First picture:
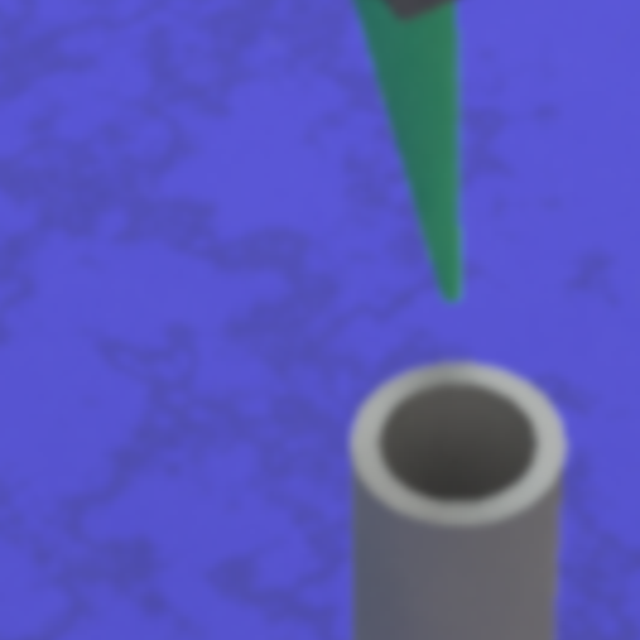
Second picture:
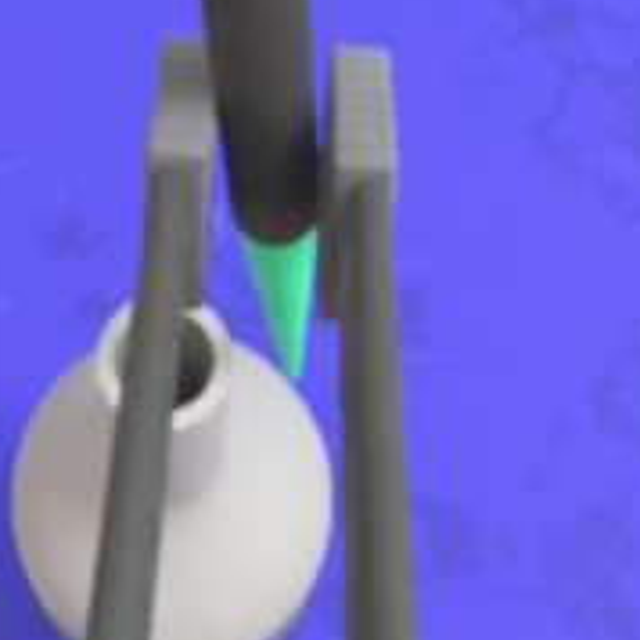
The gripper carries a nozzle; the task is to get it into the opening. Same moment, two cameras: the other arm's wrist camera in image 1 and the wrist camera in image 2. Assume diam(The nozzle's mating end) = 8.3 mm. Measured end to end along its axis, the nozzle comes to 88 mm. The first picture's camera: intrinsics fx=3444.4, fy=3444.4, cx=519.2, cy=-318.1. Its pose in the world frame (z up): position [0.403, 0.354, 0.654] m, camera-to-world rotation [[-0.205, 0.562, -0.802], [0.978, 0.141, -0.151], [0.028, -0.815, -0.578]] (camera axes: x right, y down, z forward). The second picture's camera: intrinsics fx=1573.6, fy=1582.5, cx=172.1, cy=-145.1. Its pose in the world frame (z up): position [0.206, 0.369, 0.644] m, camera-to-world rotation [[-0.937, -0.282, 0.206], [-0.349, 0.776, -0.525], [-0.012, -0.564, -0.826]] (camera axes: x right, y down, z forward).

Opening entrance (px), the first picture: (458, 441)
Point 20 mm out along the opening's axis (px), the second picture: (161, 303)
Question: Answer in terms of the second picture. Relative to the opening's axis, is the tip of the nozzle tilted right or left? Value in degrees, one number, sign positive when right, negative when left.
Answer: 6
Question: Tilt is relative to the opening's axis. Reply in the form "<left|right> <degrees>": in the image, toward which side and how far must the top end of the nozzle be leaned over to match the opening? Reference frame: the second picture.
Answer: right 6
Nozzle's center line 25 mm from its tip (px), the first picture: (418, 81)
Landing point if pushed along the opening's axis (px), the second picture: (292, 372)
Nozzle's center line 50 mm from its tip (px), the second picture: (269, 146)
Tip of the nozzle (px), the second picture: (292, 371)
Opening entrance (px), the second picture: (164, 359)
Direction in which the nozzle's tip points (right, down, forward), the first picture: [0.08, 0.75, 0.66]
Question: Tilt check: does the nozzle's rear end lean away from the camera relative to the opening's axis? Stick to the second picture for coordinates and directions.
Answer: Yes
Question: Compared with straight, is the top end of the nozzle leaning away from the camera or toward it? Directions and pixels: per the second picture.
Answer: Away
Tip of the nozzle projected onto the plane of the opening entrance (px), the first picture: (451, 297)
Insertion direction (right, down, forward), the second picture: [0.01, 0.56, 0.83]
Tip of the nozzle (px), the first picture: (451, 294)
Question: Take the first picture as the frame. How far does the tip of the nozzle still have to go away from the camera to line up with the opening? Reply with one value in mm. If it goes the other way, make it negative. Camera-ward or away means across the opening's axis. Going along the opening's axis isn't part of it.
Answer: -15
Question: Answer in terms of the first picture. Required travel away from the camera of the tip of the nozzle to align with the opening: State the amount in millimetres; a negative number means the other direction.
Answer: -15
